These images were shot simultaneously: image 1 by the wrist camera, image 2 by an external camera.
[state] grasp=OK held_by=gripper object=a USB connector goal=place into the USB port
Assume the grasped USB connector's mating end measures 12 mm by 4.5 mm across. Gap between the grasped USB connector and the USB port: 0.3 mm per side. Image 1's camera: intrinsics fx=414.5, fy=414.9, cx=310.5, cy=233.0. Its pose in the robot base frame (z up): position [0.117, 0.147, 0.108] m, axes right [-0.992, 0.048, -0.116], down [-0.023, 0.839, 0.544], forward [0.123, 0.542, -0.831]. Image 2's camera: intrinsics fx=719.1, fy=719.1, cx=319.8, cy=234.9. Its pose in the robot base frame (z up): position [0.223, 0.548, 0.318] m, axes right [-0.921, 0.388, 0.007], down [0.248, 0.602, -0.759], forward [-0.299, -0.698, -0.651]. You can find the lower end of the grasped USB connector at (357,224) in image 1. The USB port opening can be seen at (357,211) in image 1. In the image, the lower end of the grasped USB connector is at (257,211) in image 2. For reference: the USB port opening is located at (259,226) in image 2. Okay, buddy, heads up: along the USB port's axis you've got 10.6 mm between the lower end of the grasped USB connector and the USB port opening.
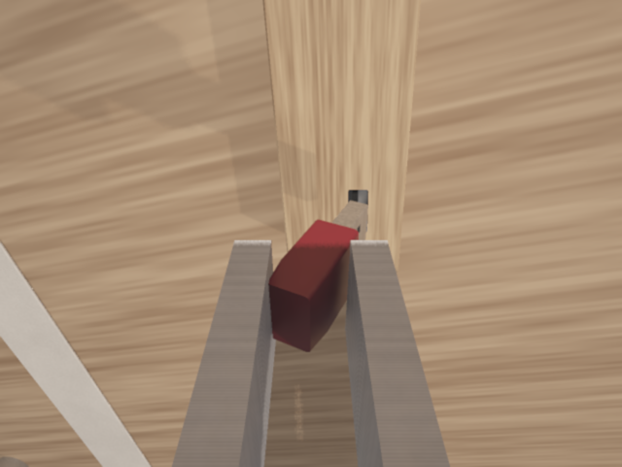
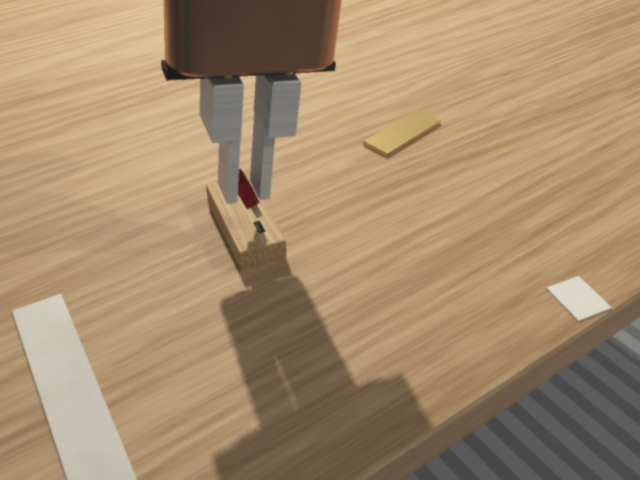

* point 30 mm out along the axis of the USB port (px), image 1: (354,288)
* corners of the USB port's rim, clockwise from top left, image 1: (348,189), (368,189), (367,232), (347,232)
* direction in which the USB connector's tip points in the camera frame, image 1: [0.45, -0.52, 0.73]
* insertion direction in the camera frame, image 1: [0.12, -0.54, 0.83]
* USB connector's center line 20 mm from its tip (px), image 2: (245,191)
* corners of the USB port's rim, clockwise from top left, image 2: (252,222), (259,220), (266,231), (258,233)
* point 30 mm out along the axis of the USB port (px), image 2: (256,190)
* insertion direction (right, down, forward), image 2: [-0.01, 0.76, 0.65]
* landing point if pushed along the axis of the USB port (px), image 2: (258,224)
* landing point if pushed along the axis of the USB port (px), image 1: (358,202)
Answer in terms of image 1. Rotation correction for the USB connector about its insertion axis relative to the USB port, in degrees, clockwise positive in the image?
-3
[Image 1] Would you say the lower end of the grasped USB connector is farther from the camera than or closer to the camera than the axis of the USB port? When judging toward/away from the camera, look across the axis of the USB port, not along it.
closer
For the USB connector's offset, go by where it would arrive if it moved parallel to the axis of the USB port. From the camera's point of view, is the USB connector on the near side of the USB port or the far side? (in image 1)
The near side.
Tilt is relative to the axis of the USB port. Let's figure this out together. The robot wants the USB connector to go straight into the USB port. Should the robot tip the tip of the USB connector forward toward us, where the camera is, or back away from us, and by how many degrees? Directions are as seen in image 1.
Back away from us, 2 degrees.
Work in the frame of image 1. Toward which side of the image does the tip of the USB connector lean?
Right
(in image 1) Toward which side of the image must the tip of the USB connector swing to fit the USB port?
Left
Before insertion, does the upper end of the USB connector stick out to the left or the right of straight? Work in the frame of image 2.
left
